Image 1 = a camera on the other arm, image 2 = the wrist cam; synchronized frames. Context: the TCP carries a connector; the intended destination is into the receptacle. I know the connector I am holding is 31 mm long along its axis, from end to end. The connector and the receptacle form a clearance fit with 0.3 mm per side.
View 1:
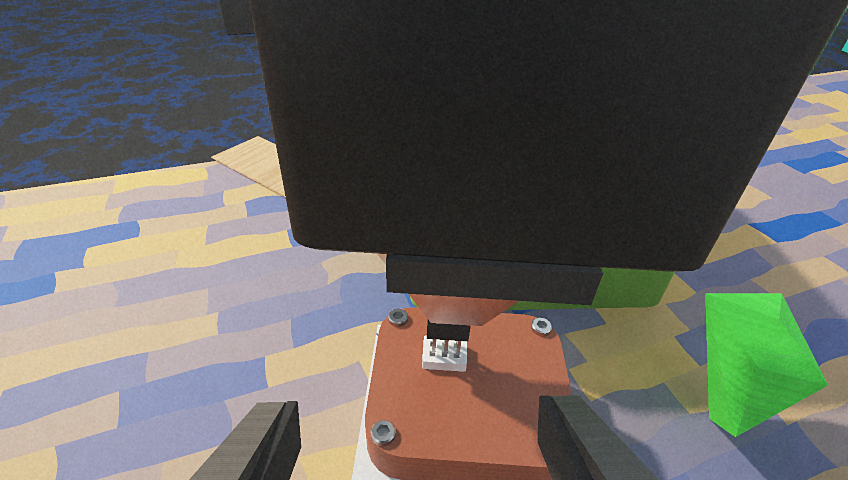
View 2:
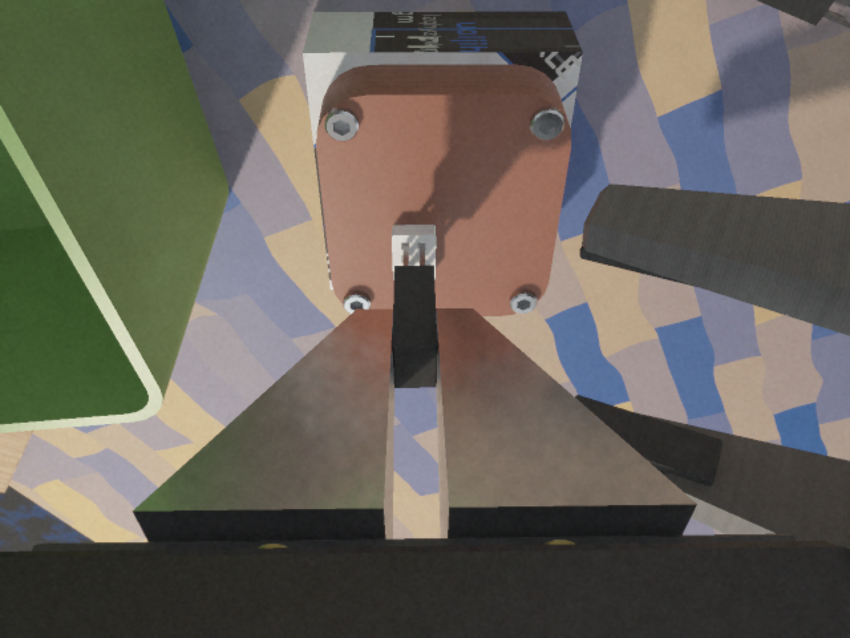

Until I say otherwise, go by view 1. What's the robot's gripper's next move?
It's lined up and straight, so push it straight in.
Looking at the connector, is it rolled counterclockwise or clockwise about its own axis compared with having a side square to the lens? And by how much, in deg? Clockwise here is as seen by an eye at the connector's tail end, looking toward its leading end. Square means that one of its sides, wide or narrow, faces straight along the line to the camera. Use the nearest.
counterclockwise, 3°
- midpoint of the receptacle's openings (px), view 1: (445,349)
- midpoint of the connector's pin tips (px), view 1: (445,347)
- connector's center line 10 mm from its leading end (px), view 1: (448,324)
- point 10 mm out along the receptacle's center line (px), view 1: (447,327)
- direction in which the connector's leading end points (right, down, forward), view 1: [-0.03, 0.77, 0.64]
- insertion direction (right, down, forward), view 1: [-0.03, 0.77, 0.64]
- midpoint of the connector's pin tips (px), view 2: (414,261)
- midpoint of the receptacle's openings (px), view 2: (414,258)
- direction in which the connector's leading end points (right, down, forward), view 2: [-0.02, -0.69, 0.72]
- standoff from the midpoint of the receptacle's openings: 1.1 mm
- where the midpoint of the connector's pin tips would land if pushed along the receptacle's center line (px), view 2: (414,258)
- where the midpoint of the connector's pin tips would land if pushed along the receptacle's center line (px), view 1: (445,349)
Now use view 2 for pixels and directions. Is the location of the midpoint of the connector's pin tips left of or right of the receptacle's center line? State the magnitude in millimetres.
0.0 mm
